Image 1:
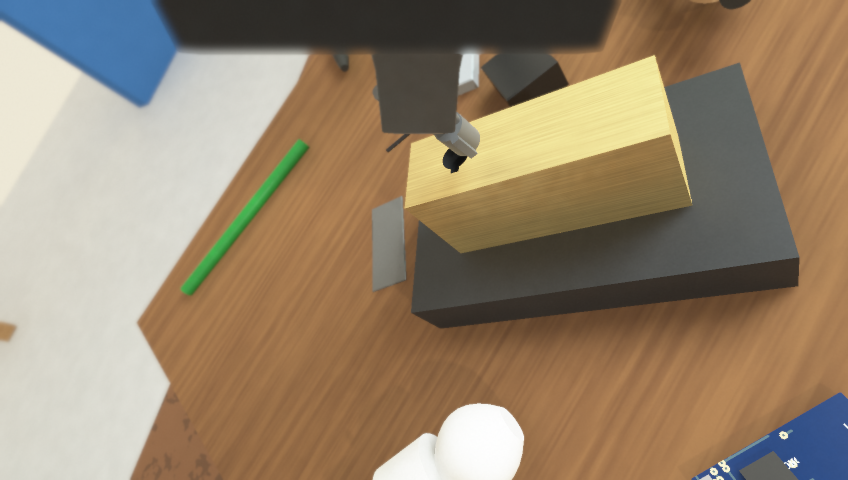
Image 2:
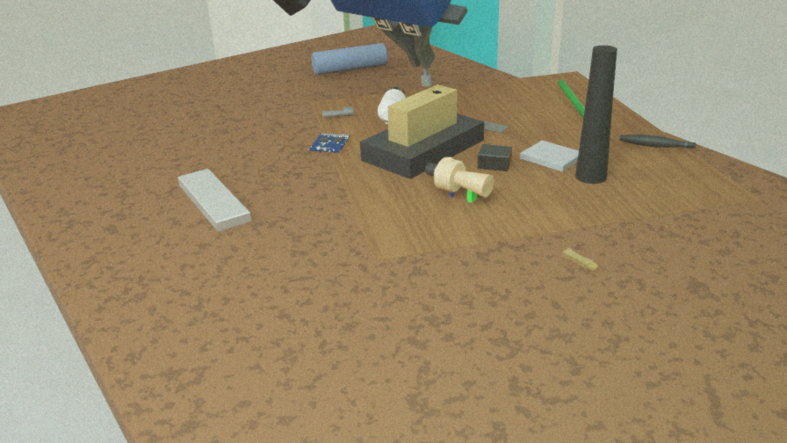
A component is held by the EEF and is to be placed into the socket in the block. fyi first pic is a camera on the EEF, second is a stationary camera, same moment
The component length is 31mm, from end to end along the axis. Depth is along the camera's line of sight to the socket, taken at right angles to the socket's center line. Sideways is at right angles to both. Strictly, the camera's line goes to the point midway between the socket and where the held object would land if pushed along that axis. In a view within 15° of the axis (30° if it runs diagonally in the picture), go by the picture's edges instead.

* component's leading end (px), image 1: (467, 142)
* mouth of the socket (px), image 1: (455, 156)
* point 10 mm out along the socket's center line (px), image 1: (436, 135)
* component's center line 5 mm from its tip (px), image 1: (457, 133)
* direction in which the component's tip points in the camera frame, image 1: [0.56, 0.24, 0.79]
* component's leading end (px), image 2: (428, 85)
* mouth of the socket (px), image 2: (437, 92)
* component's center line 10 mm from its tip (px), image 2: (426, 74)
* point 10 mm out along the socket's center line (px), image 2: (437, 81)
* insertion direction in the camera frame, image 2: [0.03, 0.87, 0.50]
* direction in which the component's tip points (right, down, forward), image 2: [0.16, 0.91, 0.38]
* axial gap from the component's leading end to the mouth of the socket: 7.9 mm
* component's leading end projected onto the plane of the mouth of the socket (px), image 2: (428, 93)
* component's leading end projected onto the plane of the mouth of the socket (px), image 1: (481, 158)

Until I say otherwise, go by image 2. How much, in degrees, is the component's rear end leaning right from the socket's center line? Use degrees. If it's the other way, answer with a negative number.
-7.7

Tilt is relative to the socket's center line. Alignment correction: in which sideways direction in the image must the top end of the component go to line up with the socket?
Right

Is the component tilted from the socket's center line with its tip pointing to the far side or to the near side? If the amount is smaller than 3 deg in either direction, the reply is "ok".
near side

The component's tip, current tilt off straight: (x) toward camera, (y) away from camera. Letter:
x

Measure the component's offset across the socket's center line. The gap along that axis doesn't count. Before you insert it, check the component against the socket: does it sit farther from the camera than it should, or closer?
Closer

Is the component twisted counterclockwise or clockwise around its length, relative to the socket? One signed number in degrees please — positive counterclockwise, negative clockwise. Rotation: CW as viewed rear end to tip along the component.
22.2
